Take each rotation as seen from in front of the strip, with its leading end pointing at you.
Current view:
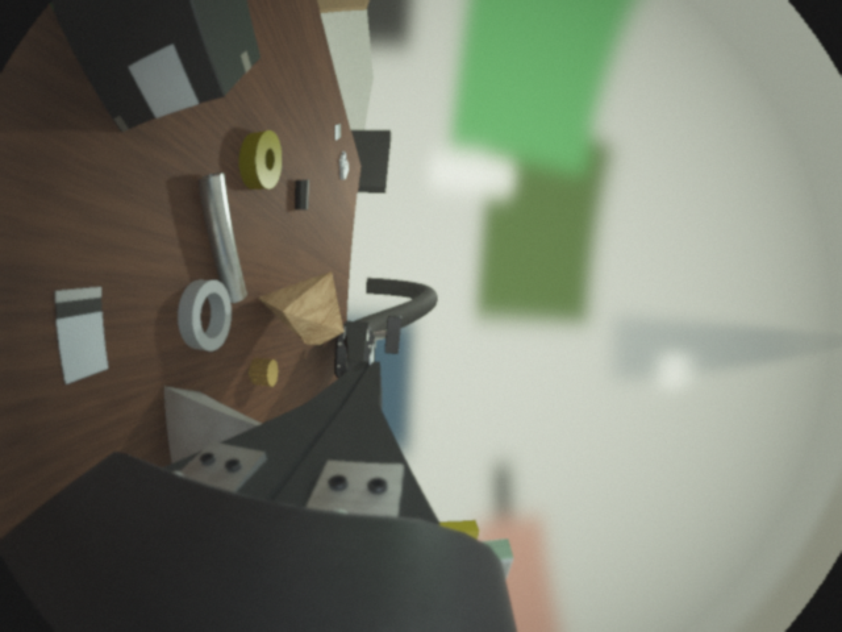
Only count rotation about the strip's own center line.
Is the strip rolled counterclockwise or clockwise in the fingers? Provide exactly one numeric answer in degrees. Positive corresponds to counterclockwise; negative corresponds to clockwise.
4
